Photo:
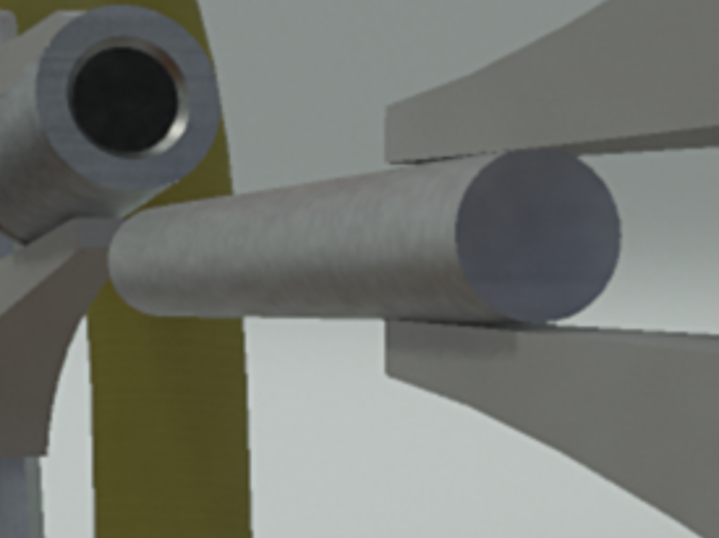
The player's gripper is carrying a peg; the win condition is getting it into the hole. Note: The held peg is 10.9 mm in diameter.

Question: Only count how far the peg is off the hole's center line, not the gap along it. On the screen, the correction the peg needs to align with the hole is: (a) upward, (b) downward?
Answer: (a) upward
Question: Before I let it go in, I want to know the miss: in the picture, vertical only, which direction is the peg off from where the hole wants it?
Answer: Down
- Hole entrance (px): (128, 97)
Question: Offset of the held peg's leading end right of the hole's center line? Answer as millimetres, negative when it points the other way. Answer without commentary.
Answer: 2.4
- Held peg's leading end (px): (160, 261)
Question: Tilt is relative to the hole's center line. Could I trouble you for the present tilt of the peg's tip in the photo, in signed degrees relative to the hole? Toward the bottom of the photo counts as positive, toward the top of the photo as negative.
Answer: -10°
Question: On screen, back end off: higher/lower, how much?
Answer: Lower, 10°
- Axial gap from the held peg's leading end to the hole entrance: 1.5 mm
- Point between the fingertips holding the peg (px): (416, 241)
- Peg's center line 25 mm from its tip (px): (248, 255)
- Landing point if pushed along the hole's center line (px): (156, 264)
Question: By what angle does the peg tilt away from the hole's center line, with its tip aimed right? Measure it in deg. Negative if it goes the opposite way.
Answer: 1
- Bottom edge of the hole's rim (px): (130, 150)
